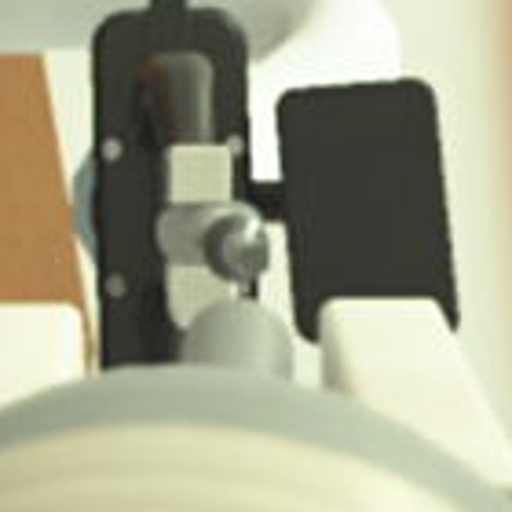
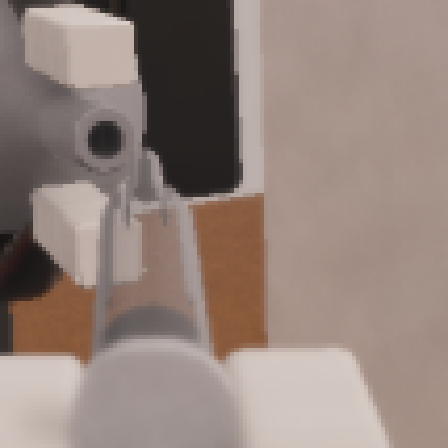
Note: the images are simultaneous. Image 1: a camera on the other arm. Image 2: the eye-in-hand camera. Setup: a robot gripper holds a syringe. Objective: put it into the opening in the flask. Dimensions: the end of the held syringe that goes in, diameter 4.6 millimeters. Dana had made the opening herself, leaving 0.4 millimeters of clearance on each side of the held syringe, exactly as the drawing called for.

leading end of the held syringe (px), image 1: (255, 260)
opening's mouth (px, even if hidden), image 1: (239, 346)
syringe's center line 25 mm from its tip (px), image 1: (233, 246)
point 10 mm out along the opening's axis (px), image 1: (243, 296)
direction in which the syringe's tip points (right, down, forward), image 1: [-0.04, -0.14, -0.99]
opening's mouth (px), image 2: (105, 140)
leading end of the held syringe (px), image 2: (144, 164)
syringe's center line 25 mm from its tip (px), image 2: (146, 239)
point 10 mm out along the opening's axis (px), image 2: (128, 147)
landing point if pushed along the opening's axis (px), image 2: (75, 139)
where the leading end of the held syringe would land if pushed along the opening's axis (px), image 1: (247, 392)
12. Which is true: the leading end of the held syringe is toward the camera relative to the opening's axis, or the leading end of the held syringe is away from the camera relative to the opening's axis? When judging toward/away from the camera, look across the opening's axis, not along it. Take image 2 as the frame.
toward
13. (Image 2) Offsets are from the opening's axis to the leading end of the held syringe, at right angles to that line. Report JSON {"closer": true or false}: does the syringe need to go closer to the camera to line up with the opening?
{"closer": false}
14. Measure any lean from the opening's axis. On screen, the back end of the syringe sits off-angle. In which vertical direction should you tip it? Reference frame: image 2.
Up
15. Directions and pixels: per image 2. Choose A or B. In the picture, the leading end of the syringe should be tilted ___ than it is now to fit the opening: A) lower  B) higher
A
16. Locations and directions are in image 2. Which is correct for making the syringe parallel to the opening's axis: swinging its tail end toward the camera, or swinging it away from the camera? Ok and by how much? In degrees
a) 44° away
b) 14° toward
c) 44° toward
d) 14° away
d
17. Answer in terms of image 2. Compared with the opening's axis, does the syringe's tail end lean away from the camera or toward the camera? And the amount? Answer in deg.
14° toward
